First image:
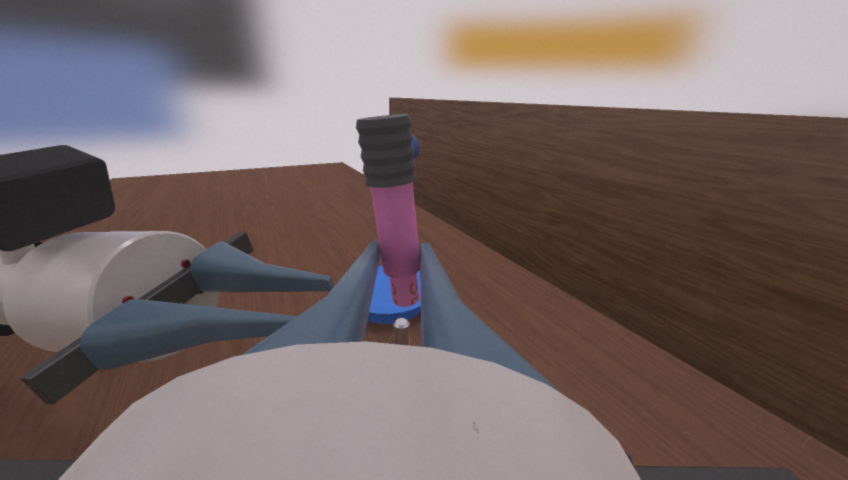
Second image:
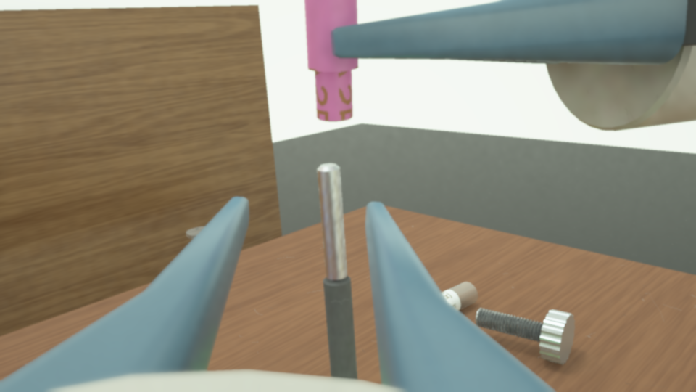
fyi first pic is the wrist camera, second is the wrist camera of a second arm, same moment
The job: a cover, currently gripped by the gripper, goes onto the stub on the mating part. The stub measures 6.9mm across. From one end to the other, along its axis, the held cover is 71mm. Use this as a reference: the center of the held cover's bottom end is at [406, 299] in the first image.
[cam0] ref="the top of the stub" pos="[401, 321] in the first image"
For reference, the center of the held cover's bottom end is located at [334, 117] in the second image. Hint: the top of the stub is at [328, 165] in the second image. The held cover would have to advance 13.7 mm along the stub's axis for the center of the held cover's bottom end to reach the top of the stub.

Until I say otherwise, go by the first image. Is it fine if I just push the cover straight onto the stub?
Not yet. Tilt the cover's top 6° right, pivoting on its bottom. Move the cover 2.0 mm left and 3.7 mm away from the camera. Then guide it straight on.

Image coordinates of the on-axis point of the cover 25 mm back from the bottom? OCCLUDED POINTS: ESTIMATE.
[399, 244]

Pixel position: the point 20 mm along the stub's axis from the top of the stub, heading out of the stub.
[401, 281]

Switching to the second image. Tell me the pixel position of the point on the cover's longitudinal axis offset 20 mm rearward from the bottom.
[332, 48]

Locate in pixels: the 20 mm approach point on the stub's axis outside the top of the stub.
[323, 98]

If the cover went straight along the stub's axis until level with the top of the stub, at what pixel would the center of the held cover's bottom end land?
[338, 162]

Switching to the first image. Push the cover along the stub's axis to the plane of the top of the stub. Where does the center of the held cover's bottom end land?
[406, 326]
